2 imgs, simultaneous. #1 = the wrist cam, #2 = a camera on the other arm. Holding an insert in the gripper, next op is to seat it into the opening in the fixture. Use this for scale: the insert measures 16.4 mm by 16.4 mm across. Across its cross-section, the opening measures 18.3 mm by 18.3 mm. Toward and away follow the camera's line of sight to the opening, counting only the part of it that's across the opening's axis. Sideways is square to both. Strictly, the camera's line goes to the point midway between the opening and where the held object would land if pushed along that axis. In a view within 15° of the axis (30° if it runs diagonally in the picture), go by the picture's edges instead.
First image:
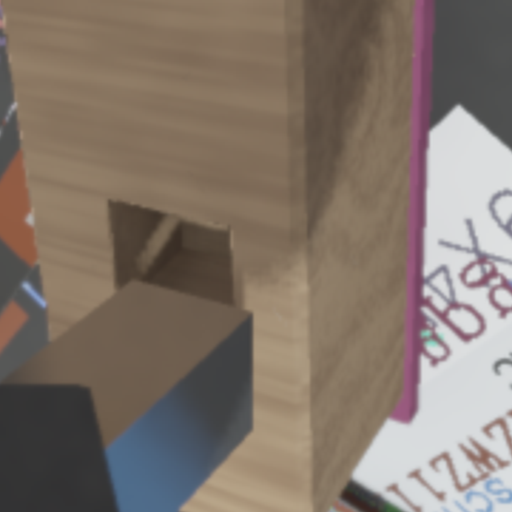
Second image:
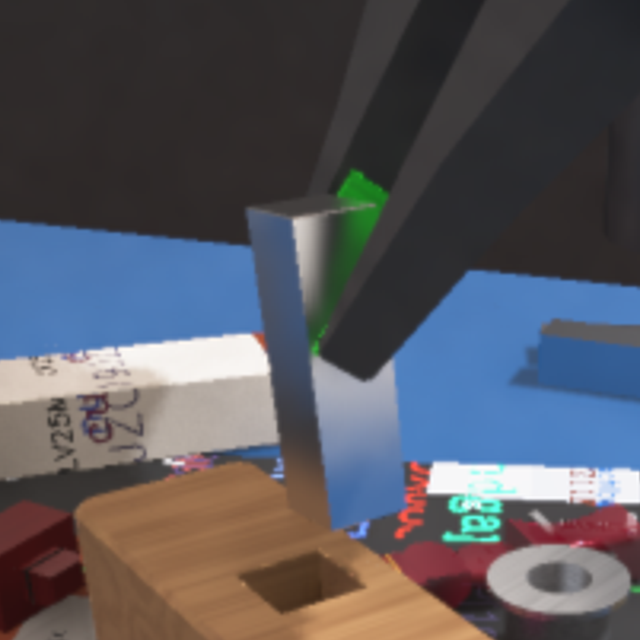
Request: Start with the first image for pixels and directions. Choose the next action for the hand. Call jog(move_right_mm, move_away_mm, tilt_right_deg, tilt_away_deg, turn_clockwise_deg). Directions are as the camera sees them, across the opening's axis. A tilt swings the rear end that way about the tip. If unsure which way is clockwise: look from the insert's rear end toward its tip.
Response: jog(-9.1, 5.1, 4, 5, 1)

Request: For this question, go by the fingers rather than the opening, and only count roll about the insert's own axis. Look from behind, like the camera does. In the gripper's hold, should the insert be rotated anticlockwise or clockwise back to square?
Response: It should be rotated clockwise by 9.7 degrees.

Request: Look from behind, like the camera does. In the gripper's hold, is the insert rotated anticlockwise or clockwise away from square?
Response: It's rotated anticlockwise by 9.7 degrees.
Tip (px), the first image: (193, 353)
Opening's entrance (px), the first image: (170, 272)
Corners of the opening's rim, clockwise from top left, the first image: (106, 199), (228, 228), (235, 345), (118, 311)
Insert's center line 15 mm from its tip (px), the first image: (127, 413)
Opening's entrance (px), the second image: (300, 580)
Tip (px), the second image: (347, 510)
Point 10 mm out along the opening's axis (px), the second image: (297, 533)
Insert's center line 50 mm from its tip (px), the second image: (315, 235)
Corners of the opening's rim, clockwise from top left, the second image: (235, 574), (318, 550), (366, 586), (281, 613)
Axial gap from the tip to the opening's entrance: 12.6 mm
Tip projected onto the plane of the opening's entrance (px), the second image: (351, 569)
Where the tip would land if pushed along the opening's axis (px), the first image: (240, 299)
